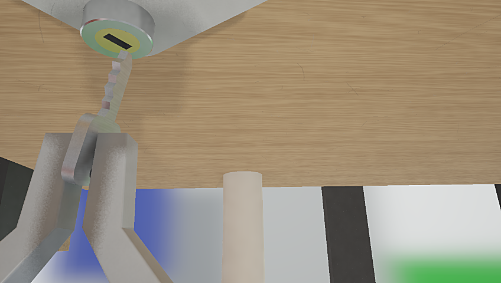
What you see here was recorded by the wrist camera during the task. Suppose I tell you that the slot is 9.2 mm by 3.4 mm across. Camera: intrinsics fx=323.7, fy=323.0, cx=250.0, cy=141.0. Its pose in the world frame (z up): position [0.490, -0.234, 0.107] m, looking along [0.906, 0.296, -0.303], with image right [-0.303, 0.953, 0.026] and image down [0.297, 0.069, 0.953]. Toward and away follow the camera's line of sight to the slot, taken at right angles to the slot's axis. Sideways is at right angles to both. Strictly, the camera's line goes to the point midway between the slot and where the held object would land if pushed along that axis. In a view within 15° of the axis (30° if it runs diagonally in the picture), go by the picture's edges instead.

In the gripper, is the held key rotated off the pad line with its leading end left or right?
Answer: right
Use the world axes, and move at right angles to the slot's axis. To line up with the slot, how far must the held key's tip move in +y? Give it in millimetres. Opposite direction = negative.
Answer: -3
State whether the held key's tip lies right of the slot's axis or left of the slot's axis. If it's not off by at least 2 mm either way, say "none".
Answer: right
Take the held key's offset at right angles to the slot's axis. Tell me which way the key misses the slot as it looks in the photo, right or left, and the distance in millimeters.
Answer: Right, 3 millimeters
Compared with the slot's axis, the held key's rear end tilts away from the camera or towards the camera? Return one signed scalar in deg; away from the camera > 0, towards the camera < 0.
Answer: 14
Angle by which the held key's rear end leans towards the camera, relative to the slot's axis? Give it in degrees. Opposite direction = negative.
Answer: -14
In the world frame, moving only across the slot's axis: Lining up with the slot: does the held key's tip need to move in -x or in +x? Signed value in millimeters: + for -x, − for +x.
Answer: -5
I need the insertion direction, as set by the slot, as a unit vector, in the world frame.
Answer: [0.00, 0.00, -1.00]
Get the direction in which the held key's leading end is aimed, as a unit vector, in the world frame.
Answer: [-0.22, 0.21, -0.95]
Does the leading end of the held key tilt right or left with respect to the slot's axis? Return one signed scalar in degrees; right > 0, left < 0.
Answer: 11
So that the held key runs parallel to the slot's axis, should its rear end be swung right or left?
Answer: right
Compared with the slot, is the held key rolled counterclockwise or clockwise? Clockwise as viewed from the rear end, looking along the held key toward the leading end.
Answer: clockwise
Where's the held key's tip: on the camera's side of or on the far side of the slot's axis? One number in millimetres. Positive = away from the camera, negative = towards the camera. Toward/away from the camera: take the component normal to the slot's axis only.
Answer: -5
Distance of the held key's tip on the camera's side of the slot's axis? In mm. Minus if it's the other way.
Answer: 5
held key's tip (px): [126, 52]
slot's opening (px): [117, 41]
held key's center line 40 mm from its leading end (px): [87, 171]
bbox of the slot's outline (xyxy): [102, 33, 132, 49]
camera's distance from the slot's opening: 12.5 cm
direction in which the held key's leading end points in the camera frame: [0.24, -0.96, 0.15]
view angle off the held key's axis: 73 degrees
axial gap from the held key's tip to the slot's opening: 7 mm
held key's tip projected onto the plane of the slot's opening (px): [128, 35]
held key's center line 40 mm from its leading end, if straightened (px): [113, 172]
